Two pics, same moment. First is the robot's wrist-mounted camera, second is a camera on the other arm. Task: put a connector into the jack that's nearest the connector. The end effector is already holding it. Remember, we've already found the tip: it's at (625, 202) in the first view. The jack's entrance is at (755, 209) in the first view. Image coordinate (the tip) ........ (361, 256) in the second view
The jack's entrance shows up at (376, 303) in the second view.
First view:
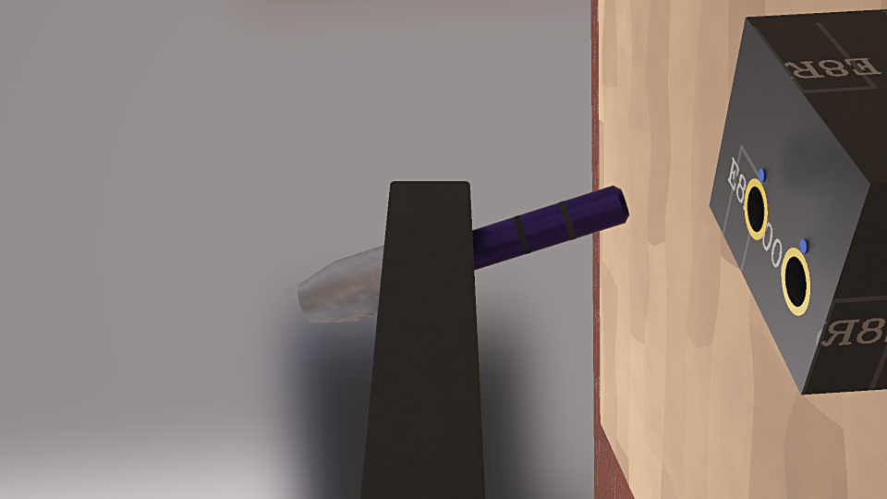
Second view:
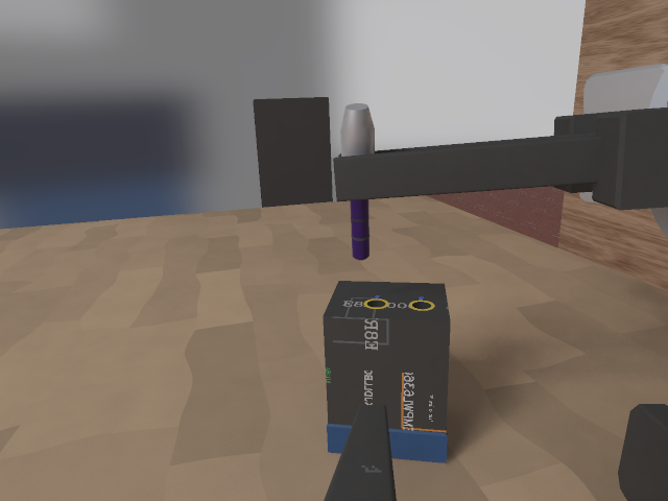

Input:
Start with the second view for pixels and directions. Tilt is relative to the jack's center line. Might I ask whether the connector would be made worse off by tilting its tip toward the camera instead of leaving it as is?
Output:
No
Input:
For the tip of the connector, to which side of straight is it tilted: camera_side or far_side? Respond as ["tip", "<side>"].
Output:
["tip", "far_side"]
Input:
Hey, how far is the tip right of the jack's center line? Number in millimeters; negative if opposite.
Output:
-5
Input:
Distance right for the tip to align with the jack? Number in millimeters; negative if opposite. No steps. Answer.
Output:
5
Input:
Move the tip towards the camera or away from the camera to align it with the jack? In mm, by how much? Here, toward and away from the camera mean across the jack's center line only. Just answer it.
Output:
away, 1 mm
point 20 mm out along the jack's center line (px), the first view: (626, 217)
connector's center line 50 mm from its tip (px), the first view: (332, 294)
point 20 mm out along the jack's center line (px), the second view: (375, 253)
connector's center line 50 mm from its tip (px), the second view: (357, 122)
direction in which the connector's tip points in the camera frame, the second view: [0.06, 0.83, 0.56]
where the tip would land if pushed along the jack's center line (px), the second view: (361, 304)
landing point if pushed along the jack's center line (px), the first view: (743, 195)
